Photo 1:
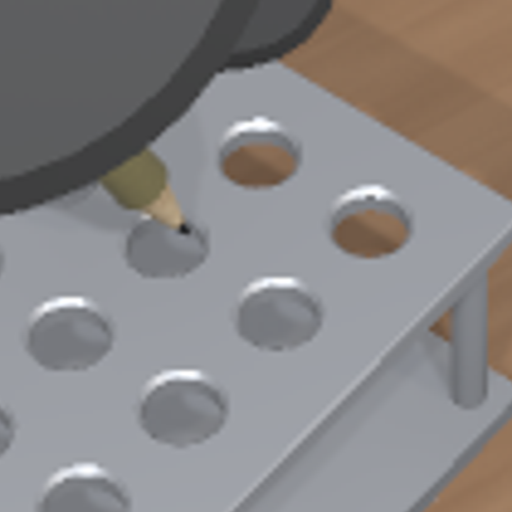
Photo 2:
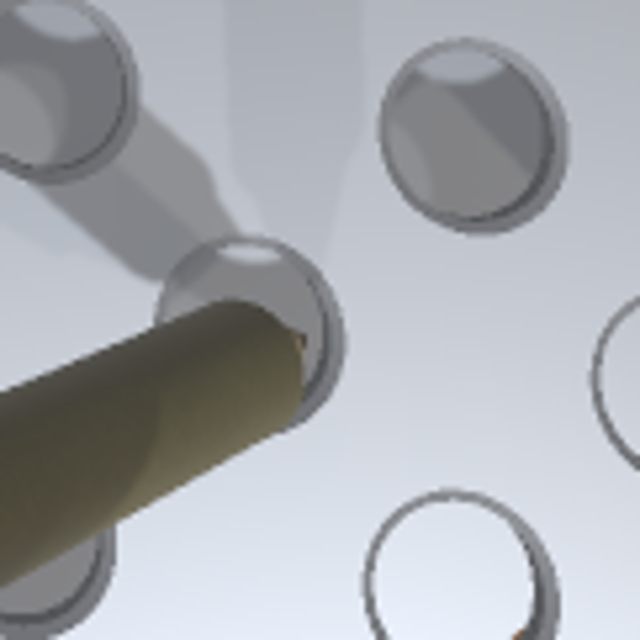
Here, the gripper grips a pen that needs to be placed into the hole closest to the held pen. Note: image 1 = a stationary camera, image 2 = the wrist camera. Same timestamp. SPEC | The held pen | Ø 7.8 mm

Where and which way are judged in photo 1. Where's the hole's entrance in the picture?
[165, 242]
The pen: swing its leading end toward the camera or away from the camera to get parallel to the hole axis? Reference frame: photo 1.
Toward
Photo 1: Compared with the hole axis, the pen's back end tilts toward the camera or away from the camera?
Toward
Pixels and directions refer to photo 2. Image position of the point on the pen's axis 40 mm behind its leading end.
[88, 443]
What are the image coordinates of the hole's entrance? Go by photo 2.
[249, 334]
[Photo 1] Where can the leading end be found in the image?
[187, 232]
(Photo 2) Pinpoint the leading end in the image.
[300, 339]
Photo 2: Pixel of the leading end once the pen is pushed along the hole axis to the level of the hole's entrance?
[297, 336]
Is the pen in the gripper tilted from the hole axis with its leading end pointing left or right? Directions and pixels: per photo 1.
Right
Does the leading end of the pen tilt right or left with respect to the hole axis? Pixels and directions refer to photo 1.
Right
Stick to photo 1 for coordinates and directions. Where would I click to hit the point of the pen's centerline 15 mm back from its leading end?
[134, 176]
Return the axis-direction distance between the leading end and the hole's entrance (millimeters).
1.3 mm
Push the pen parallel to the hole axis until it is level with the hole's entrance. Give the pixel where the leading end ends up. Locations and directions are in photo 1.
[187, 238]
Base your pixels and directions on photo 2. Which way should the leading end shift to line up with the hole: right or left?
Left
